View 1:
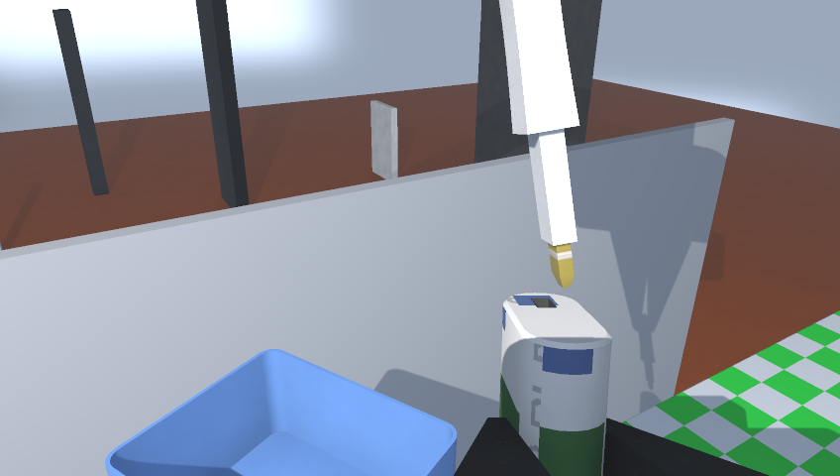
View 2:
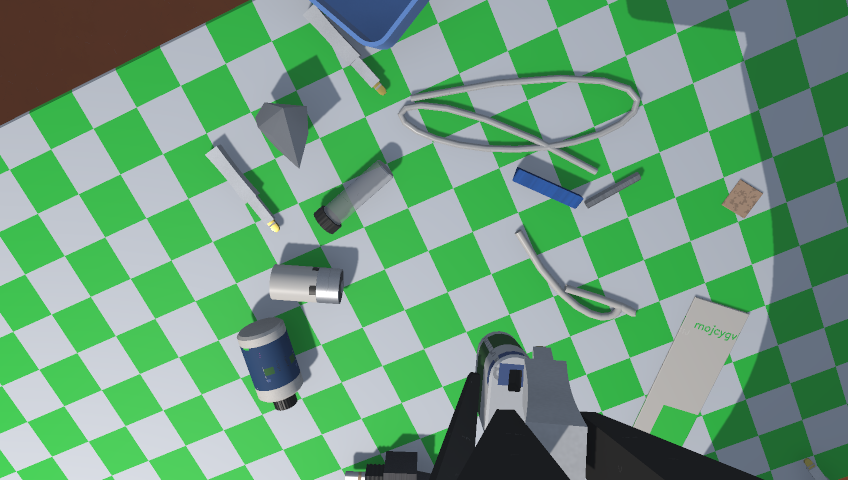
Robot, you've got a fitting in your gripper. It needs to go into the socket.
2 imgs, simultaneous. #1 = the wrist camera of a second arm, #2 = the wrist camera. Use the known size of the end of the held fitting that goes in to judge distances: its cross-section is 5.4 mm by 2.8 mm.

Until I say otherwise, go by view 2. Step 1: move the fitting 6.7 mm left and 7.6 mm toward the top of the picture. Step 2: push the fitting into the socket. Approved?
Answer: No. That move goes the wrong way. Swing the fitting's back end 10° right, pivoting on its leading end. Twist it 3° clockwise, as seen from its back end. Shift the fitting 6.7 mm left and 7.6 mm toward the bottom of the picture. Then slide it straight in.
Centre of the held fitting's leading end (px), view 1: (564,285)
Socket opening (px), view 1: (543,302)
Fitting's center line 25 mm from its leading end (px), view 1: (548,155)
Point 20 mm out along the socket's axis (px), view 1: (548,190)
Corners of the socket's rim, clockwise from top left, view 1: (529,297), (548,297), (557,307), (537,307)
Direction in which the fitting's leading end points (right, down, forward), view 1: [0.16, 0.97, 0.18]
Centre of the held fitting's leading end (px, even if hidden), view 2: (540,354)
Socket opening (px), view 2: (515,380)
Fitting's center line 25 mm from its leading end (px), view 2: (543,377)
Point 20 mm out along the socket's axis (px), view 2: (528,403)
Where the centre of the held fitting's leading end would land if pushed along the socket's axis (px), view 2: (539,353)
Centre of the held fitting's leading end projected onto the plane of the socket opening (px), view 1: (564,290)
